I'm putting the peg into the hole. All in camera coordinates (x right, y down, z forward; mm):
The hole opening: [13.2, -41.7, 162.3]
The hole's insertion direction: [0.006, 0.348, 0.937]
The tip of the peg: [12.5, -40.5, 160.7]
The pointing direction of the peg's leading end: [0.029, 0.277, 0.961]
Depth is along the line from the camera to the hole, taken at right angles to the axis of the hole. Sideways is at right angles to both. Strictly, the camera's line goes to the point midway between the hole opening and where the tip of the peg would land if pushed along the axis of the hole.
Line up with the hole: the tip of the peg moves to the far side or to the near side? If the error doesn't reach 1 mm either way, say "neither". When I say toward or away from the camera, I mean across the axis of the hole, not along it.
Far side
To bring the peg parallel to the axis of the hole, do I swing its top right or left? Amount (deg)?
1° right
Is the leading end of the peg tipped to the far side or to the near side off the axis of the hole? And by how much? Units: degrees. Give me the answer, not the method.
4° to the far side
